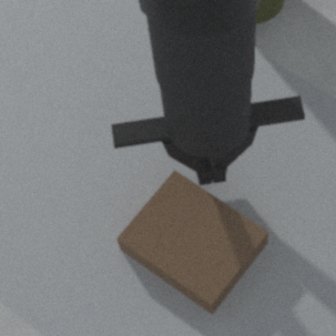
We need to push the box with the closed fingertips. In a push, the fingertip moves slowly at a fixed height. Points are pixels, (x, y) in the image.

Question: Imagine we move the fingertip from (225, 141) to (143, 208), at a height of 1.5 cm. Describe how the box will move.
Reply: It slides, and turns counterclockwise by about 40° (seen from above).
